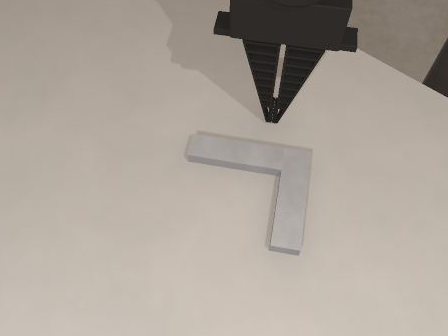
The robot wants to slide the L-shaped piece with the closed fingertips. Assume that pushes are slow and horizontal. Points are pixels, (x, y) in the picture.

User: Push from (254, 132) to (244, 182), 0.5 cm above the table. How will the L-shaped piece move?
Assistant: It slides, and turns counterclockwise by about 20° (seen from above).

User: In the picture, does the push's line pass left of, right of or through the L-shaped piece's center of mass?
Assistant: Left of it

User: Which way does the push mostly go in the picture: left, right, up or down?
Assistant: down
